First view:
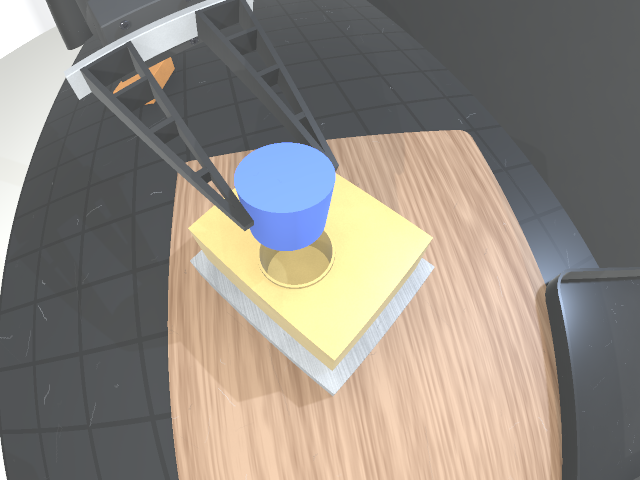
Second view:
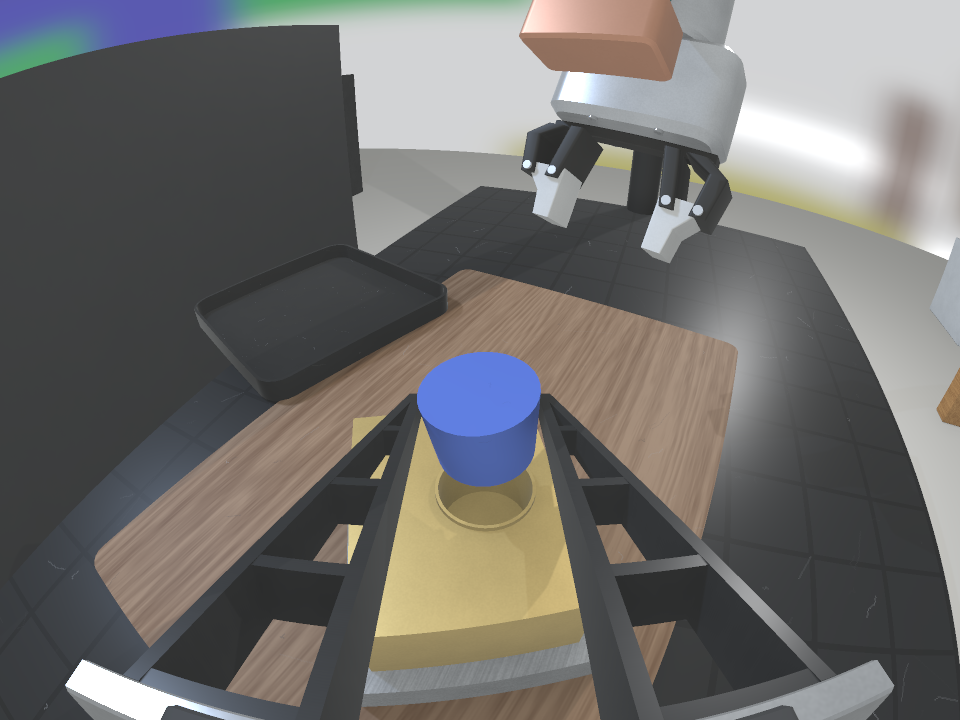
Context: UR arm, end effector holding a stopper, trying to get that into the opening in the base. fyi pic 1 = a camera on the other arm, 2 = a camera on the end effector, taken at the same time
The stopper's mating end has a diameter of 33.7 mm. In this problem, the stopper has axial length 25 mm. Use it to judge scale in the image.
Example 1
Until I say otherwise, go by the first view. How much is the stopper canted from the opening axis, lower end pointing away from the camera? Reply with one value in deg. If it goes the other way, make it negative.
-5

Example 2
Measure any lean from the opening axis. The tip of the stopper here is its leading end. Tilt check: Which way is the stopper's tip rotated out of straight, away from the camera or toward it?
The tip is rotated 5° toward the camera.

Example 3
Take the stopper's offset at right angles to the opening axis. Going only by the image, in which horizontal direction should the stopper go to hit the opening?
Rightward

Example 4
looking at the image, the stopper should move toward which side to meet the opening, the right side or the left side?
the right side

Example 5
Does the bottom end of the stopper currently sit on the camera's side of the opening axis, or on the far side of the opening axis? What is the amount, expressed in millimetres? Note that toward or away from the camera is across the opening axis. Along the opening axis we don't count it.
2.4 mm to the far side

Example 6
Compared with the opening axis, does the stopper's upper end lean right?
Yes

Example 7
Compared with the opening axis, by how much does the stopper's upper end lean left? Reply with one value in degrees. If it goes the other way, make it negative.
-4
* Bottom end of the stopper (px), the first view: (287, 218)
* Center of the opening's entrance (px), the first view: (295, 250)
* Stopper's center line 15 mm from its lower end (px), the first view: (285, 193)
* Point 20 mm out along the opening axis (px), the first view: (292, 228)
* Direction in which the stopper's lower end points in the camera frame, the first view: [-0.04, 0.57, 0.82]
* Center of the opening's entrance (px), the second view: (485, 486)
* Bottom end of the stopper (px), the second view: (486, 447)
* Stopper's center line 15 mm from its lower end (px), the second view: (481, 414)
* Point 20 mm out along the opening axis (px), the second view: (485, 449)
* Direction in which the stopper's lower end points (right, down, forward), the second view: [0.10, 0.78, 0.62]
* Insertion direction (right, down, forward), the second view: [0.00, 0.81, 0.59]
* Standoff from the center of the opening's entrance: 23.8 mm
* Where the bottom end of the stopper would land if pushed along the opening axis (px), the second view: (485, 492)
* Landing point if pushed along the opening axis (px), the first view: (291, 246)
